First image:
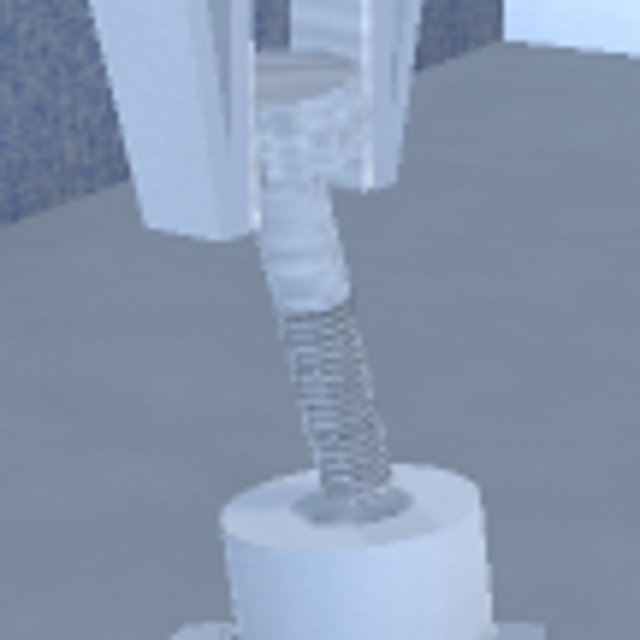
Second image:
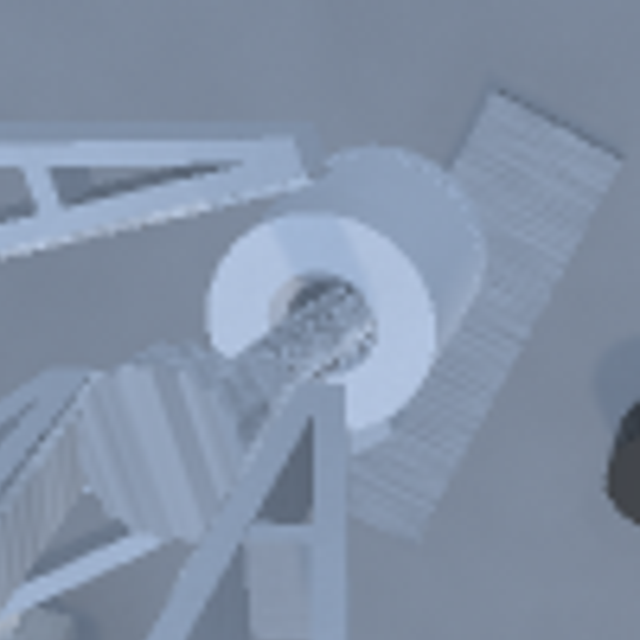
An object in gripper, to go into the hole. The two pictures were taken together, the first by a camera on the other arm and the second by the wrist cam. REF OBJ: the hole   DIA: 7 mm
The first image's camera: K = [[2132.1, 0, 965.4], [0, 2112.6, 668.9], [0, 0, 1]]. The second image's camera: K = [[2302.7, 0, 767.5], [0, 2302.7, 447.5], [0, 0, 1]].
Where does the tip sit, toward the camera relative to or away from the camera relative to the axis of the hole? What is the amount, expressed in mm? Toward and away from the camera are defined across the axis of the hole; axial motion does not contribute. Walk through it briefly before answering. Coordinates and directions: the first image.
The first image: tip at (358, 487), hole at (352, 504)
The second image: tip at (346, 319), hole at (321, 324)
Let g be the gap along the axis, d the offset away from the first image's camera, and s the offset to the right in the first image
s ≈ 0.7 mm
In the first image it looks 1.4 mm out along the axis: 0.94 g + 0.33 d = 1.4
In the second image it looks -1.7 mm out along the axis: 0.39 g - 0.87 d + 0.3 s = -1.7
Solving: g = 0.6 mm, d = 2.5 mm
So: Away, 2.5 mm
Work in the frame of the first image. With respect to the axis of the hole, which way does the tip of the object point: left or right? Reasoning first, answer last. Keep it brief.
Tip at (358, 487)
30 mm back along its center line: (273, 137)
If it were straight, that would be at (311, 119)
The difference has a component of 39.8 px left
At about 13.83 px/mm, that's 39.8 / 13.83 = 2.9 mm
Its rear end leans asin(2.9 / 30) = 6° that way, so its tip points right
So: Right
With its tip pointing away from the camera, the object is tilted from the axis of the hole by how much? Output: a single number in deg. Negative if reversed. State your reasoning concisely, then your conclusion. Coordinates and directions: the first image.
If it were straight, the object would be seen about 71° from end-on
It's seen about 63° from end-on
Its rear end leans 71 - 63 = 8° toward the camera, so its tip points away from the camera
So: 8
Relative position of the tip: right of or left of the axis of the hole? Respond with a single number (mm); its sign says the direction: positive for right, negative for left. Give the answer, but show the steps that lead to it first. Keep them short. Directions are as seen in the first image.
Tip at (358, 487), hole at (352, 504)
Gap along the axis ≈ 0.6 mm
Pushed straight in, it lands at (359, 494)
Its miss has a component of 8.6 px right
Scale that way ≈ 12.68 px/mm
Offset = 8.6 / 12.68 = 0.7 mm
So: 0.7
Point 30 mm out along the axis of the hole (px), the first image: (304, 133)
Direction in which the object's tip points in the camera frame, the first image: [0.05, 0.82, 0.56]
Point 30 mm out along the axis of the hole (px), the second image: (224, 446)
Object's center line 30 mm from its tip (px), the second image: (187, 434)
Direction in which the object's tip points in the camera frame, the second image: [0.24, -0.34, 0.91]
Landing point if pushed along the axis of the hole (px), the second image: (348, 317)
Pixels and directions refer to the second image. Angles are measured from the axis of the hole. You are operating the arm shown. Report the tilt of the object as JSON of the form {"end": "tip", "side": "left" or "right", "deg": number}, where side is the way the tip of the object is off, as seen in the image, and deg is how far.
{"end": "tip", "side": "right", "deg": 10}
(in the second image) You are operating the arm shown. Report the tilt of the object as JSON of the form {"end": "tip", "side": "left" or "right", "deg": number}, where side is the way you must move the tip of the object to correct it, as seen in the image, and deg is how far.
{"end": "tip", "side": "left", "deg": 10}
